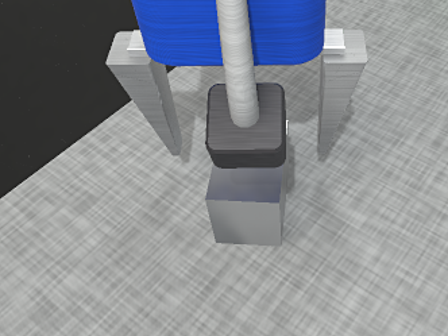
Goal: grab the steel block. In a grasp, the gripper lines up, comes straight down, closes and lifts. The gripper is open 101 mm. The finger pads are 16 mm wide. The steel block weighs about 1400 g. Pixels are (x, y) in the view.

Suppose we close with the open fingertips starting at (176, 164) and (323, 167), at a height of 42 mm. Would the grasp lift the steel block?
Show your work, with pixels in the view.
Way in: clear.
The fingers overlap it by 11 mm from their tips.
Width at the pads: 46 mm
Once gripped, the pads press on it head-on.
Weight: about 1400 g
Center of mass: (251, 181), 2 mm horizontally from the middle of where it's gripped
The pads can hold that.
Answer: Yes.
